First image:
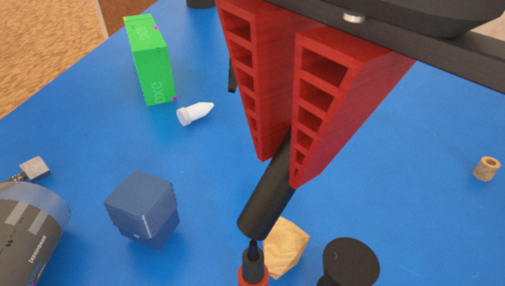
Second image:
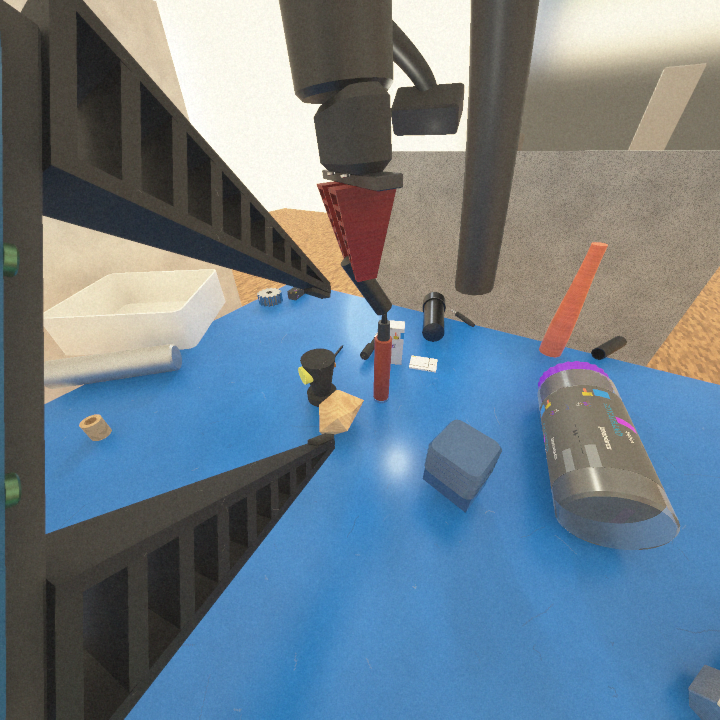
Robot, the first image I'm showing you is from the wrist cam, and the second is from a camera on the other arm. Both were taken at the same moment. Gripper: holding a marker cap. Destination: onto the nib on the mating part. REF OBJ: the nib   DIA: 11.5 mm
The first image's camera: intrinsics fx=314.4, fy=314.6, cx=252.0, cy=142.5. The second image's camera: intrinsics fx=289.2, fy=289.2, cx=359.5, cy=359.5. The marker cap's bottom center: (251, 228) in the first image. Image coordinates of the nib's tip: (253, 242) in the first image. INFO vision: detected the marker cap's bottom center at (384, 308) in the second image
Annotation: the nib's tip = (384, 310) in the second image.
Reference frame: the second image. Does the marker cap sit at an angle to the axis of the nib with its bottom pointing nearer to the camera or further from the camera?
further
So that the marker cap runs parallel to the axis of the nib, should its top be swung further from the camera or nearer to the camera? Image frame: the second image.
further
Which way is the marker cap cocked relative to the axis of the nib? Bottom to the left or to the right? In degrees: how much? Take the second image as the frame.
right, 31.2°
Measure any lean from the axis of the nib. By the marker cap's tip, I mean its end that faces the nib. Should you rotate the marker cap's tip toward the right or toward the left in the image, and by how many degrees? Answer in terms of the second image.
Toward the left, 31.2°
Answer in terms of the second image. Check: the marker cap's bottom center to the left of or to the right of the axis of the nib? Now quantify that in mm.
left, 0.6 mm
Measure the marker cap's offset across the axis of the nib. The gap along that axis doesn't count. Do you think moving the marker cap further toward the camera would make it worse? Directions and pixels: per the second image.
Yes
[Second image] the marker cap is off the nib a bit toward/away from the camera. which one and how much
toward, 4.6 mm
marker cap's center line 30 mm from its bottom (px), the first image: (283, 174)
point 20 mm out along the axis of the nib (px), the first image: (253, 215)
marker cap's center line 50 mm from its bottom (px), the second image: (350, 260)
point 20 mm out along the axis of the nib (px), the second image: (385, 288)
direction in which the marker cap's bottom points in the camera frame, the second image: [0.54, 0.60, 0.59]
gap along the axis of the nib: 4.1 mm
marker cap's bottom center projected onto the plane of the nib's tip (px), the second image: (383, 313)
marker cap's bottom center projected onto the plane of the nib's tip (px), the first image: (251, 234)
